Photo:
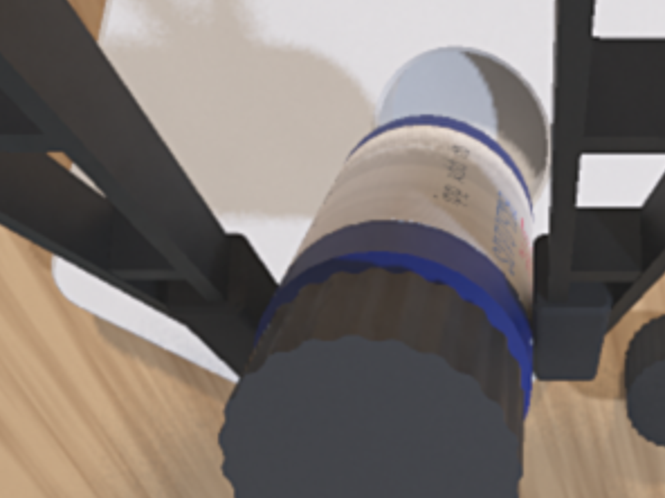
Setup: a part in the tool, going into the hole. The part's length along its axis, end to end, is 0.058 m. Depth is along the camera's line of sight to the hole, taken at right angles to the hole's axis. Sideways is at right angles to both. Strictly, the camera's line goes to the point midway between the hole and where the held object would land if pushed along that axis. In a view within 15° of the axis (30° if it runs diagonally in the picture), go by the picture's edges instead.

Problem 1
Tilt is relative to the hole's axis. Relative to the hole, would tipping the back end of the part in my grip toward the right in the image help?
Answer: No

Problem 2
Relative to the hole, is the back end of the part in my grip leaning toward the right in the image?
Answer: Yes

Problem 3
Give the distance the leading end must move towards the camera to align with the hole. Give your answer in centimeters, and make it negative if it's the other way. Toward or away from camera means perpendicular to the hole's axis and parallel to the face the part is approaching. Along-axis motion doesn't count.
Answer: -0.06

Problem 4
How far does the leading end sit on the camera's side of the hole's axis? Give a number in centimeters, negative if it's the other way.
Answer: 0.06

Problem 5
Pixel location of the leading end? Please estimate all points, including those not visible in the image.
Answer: [435, 215]

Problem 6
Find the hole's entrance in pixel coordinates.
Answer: [461, 148]

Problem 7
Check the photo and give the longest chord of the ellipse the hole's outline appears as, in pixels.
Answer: 185 px

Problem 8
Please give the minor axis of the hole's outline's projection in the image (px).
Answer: 167 px

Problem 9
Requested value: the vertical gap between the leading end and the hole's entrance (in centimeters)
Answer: 3.25 cm

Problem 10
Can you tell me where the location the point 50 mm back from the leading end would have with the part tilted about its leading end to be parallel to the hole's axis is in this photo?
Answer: [347, 405]

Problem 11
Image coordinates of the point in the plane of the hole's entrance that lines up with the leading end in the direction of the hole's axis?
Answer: [467, 147]
